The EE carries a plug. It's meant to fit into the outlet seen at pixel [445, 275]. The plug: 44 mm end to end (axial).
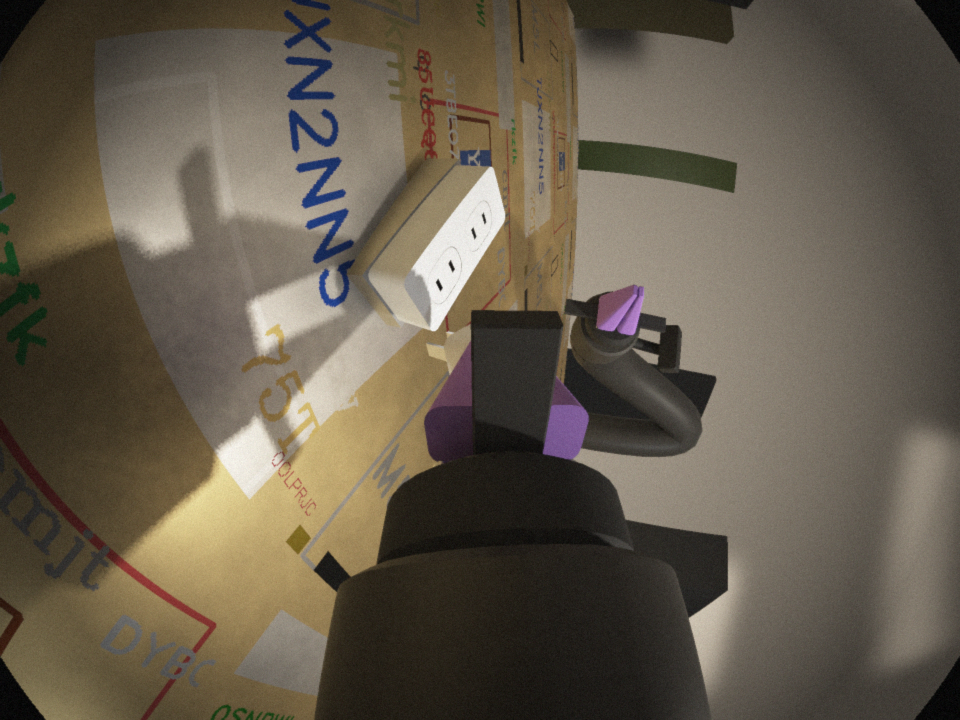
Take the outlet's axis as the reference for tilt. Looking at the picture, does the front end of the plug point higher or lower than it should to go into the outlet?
lower

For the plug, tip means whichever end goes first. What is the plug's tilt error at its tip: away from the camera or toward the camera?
The tip is off by 17° away from the camera.

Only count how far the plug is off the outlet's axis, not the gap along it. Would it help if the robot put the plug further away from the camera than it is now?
Yes

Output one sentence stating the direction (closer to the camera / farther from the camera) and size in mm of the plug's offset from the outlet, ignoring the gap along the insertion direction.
The plug is 5.9 mm closer to the camera.

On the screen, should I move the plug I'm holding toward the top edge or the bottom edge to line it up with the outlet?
top

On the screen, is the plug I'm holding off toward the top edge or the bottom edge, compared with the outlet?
bottom

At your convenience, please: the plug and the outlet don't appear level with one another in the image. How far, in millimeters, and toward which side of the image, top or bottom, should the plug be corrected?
Toward the top, 32.4 mm

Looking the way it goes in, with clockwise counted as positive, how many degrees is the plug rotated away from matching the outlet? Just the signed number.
+31

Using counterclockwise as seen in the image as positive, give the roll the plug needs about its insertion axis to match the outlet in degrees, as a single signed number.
31
